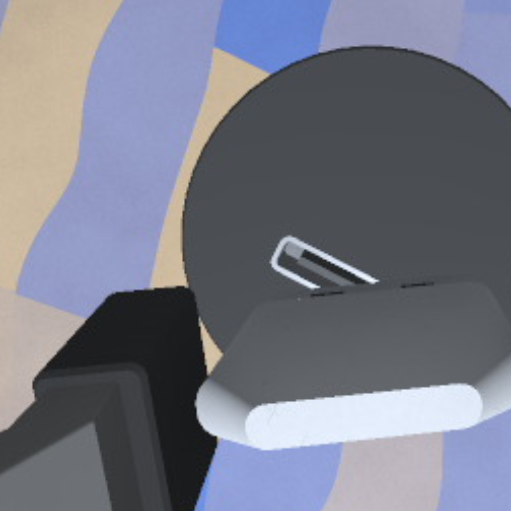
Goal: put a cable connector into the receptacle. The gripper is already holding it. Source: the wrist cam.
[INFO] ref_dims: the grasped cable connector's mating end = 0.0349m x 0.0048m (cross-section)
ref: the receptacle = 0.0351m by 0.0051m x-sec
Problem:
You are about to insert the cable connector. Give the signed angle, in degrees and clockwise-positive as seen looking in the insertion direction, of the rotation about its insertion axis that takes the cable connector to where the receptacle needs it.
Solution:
+33°

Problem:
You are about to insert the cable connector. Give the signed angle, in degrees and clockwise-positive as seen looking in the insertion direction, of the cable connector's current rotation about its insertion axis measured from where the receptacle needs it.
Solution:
-33°

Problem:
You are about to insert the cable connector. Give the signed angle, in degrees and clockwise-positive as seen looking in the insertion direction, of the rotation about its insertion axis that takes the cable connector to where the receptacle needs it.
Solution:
+33°

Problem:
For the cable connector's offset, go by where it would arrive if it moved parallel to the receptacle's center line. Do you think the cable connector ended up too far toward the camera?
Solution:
Yes

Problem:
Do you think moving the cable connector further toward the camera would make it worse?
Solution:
Yes

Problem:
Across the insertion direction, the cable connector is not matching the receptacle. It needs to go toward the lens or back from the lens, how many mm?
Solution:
Back from the lens, 1.8 mm.

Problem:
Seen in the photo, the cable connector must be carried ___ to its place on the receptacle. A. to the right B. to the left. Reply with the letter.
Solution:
B
